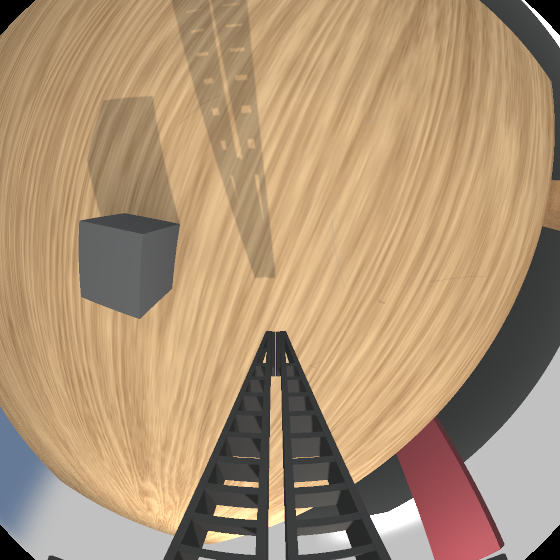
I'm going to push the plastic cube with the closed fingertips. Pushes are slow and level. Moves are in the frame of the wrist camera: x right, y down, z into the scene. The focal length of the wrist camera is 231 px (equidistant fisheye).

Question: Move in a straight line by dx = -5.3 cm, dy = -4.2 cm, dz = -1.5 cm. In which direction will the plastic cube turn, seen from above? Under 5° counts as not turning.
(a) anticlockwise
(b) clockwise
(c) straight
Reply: a

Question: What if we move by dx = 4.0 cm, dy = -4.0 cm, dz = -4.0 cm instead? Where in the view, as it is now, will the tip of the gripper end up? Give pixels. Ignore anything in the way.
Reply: (402, 234)

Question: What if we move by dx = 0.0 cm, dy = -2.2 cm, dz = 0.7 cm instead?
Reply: (275, 286)

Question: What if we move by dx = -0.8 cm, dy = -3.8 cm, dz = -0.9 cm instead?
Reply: (256, 250)

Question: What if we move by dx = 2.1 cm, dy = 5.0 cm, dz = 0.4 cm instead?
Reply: (315, 419)
